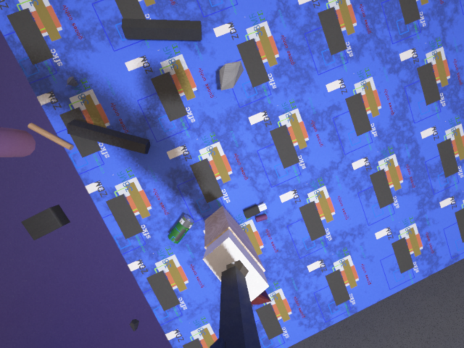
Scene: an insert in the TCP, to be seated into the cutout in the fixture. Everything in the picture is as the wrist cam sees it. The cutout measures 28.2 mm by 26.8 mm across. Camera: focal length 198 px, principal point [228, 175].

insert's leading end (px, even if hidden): [232, 277]
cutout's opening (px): [236, 271]
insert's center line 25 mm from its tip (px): [233, 289]
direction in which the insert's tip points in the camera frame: [-0.02, 0.05, 1.00]
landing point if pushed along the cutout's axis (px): [232, 275]
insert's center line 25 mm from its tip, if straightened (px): [233, 289]
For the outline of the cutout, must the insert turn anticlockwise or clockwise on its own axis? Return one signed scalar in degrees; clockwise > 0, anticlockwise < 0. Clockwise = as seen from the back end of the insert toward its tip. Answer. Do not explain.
3
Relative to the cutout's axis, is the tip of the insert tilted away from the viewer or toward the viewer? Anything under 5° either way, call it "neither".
neither
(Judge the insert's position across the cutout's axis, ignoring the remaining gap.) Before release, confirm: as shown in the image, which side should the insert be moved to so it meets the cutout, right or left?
Right
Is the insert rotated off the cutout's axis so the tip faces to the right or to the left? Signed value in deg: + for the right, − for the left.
-1
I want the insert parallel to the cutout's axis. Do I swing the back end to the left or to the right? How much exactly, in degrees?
1° left
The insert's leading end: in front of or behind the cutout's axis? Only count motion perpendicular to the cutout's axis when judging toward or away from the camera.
behind
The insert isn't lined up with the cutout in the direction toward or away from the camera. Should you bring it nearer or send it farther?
Nearer
